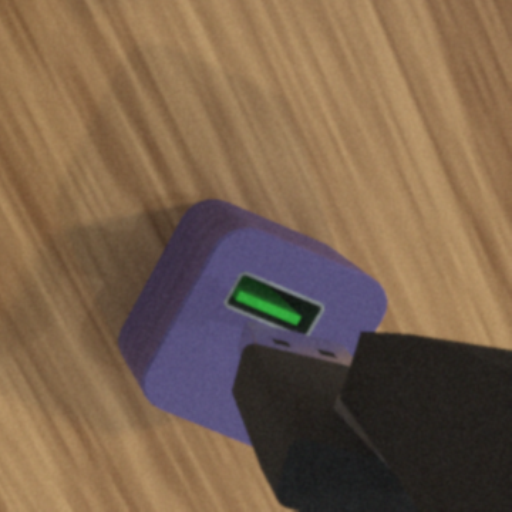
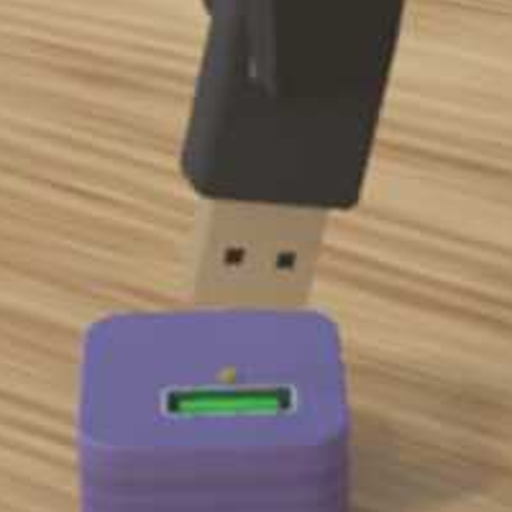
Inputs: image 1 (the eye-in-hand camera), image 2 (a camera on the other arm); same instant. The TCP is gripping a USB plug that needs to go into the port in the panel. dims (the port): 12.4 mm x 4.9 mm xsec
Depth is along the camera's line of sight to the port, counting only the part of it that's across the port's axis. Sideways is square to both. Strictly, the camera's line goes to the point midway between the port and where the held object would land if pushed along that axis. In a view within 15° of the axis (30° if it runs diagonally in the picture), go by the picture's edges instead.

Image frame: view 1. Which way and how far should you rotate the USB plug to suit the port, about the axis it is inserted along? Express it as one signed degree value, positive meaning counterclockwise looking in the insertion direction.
-14°

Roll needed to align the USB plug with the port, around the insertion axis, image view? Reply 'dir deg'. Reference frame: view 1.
cw 14

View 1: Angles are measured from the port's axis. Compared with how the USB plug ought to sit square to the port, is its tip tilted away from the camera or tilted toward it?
Away from the camera

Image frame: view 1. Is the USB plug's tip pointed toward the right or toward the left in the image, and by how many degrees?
Toward the right, 6°

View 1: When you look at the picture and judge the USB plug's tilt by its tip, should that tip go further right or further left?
The tip should go further left.

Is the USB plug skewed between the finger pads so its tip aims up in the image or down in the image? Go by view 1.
Down

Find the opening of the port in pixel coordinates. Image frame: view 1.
[274, 305]

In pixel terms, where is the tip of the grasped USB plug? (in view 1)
[289, 347]

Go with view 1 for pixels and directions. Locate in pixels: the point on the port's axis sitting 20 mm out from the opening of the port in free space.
[346, 377]

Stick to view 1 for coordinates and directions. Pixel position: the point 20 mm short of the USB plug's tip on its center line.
[330, 418]

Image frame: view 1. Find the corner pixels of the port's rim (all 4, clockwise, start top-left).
[243, 273], [322, 307], [304, 336], [225, 303]

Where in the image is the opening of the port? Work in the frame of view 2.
[229, 400]

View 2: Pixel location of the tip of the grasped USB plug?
[241, 300]

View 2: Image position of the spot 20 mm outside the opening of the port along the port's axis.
[224, 216]

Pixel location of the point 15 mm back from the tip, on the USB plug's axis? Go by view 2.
[274, 161]

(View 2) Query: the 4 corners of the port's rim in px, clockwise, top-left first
[166, 390], [291, 387], [293, 410], [166, 414]

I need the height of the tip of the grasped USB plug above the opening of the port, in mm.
10

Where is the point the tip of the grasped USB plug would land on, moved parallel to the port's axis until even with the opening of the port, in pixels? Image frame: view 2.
[244, 390]

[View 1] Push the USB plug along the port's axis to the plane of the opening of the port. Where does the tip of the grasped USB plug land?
[257, 313]

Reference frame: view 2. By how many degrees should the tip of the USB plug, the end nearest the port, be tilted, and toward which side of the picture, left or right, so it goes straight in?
13° to the right
